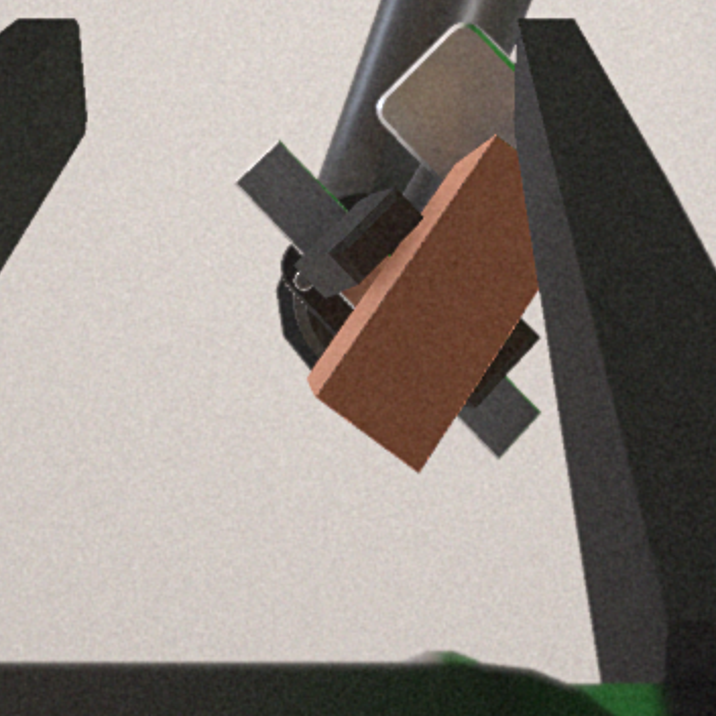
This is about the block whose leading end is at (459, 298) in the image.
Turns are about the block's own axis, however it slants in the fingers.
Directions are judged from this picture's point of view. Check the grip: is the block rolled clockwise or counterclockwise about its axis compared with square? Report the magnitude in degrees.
Counterclockwise, 10°
